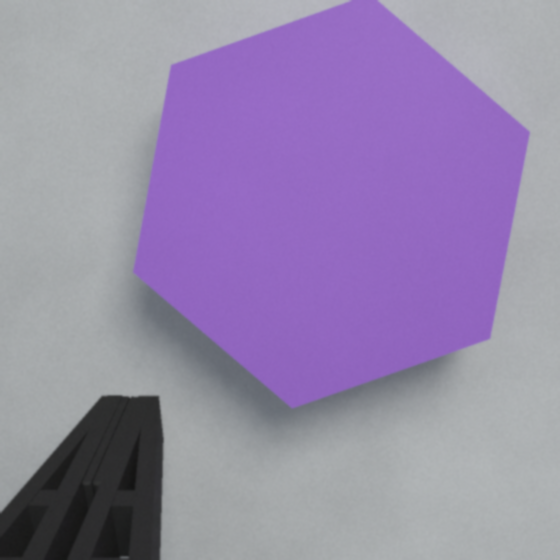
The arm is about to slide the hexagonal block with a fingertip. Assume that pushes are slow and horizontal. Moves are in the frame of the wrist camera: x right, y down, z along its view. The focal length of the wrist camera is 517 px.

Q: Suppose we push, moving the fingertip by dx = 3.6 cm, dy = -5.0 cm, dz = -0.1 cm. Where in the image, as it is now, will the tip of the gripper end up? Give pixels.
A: (300, 182)

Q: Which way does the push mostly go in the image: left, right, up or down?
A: up

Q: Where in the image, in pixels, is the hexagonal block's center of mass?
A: (327, 206)

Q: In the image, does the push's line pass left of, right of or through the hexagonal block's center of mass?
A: Left of it

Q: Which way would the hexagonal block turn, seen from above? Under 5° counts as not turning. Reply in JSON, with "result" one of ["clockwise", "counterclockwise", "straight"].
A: {"result": "clockwise"}
